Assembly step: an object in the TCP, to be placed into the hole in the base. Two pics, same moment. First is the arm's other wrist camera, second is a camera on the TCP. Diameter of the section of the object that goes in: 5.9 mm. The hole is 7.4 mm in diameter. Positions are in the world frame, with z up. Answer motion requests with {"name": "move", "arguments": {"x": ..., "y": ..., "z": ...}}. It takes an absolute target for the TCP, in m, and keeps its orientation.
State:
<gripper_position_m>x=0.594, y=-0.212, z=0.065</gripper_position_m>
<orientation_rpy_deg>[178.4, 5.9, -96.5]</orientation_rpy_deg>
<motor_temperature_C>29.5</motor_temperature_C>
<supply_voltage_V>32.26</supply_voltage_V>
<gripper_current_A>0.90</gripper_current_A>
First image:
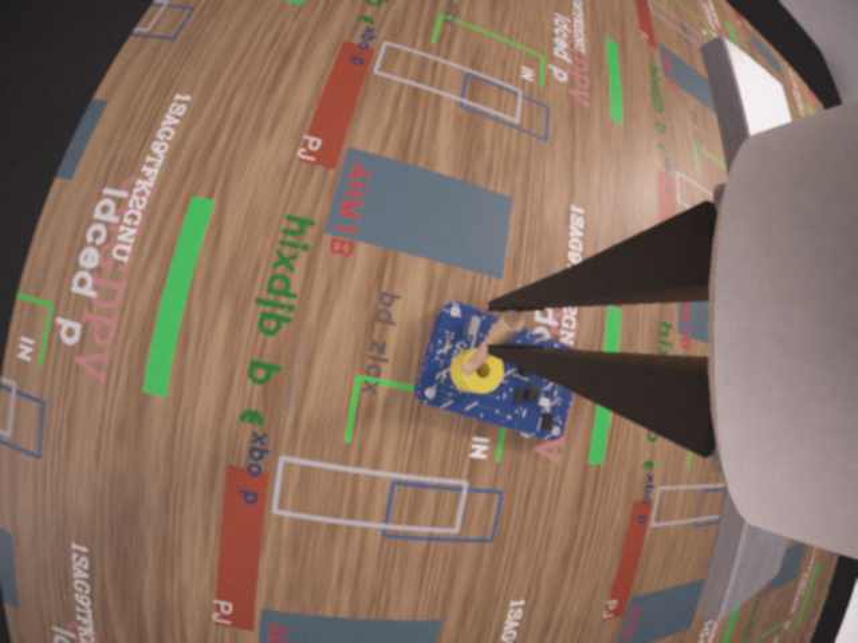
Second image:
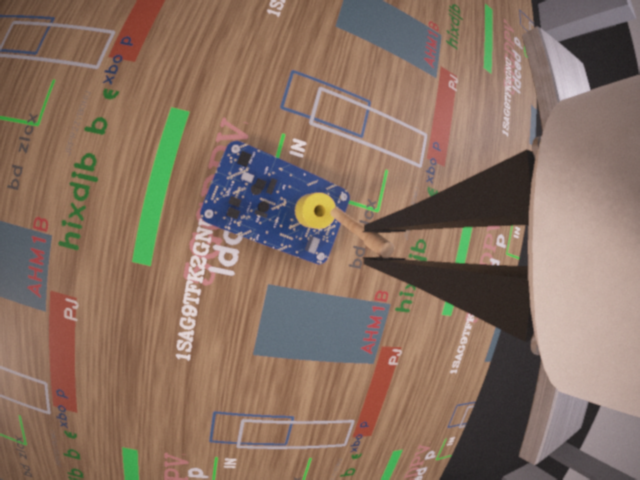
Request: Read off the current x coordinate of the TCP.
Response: 0.594
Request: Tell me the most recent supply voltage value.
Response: 32.26 V
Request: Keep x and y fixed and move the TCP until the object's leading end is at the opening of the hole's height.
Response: {"name": "move", "arguments": {"x": 0.594, "y": -0.212, "z": 0.063}}
